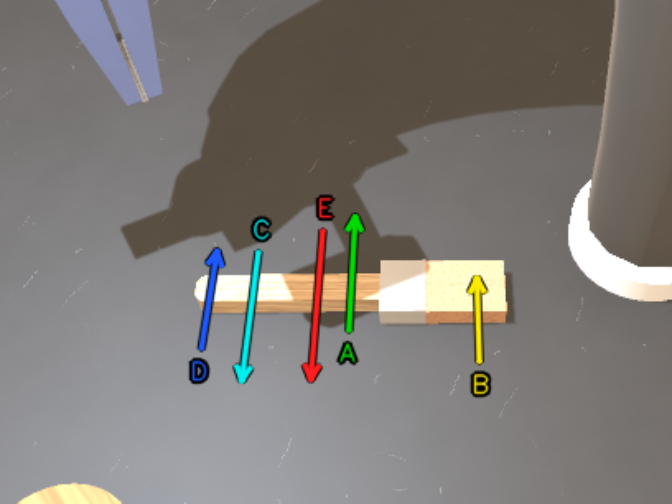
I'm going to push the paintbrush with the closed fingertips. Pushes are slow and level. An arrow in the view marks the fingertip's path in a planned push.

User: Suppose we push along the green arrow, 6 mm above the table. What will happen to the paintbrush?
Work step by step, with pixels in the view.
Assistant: The push goes from (348, 330) to (355, 216).
In the view, it goes mostly up.
The center of mass is at (373, 292).
The push's line passes left of the center of mass.
Pushing up, left of the center of mass, turns it clockwise.
Answer: It slides, and turns clockwise by about 50° (seen from above).
